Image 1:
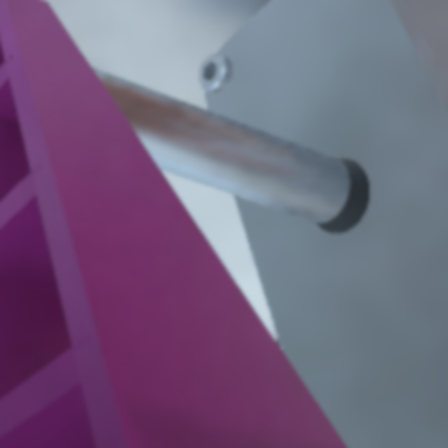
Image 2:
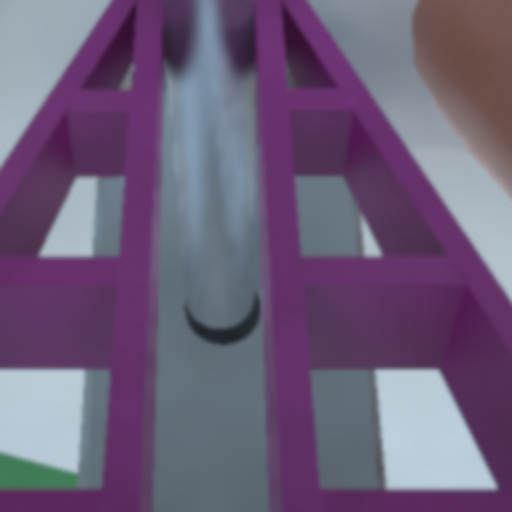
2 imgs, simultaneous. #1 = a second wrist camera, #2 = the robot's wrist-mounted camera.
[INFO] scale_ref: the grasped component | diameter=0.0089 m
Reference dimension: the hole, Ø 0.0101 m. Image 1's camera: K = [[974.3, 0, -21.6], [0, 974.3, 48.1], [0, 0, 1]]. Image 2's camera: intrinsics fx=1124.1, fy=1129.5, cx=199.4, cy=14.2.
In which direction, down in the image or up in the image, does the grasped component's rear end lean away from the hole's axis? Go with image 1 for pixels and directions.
up

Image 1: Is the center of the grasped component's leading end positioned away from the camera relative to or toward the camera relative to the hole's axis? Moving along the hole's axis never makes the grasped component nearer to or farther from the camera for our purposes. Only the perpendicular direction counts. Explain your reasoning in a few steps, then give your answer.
Image 1: tip at (323, 190), hole at (338, 195)
Image 2: tip at (220, 296), hole at (222, 307)
Let g be the gap along the axis, d the offset away from image 1's camera, and s the offset downward in image 1
s ≈ -0.1 mm
In image 1 it looks 1.9 mm out along the axis: 0.68 g + 0.74 d = 1.9
In image 2 it looks -0.4 mm across the axis (right is positive): -0.74 d - 0.67 s = -0.4
Solving: g = 2.1 mm, d = 0.6 mm
Answer: away

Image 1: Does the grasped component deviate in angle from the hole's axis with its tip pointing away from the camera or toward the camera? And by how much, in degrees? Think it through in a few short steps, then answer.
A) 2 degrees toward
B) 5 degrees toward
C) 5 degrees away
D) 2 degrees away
If it were straight, the grasped component would be seen about 43° from end-on
It's seen about 48° from end-on
Its rear end leans 48 - 43 = 5° away from the camera, so its tip points toward the camera
Answer: B
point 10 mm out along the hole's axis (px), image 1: (283, 179)
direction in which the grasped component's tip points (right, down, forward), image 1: [0.88, 0.32, 0.36]
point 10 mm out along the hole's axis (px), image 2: (223, 275)
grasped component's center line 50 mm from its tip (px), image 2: (209, 42)
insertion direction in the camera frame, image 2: [0.01, 0.61, 0.79]
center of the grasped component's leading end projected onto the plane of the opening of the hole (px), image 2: (219, 303)
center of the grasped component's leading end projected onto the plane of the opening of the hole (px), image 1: (334, 193)

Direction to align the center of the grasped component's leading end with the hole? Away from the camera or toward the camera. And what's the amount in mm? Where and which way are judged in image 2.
toward, 0.5 mm
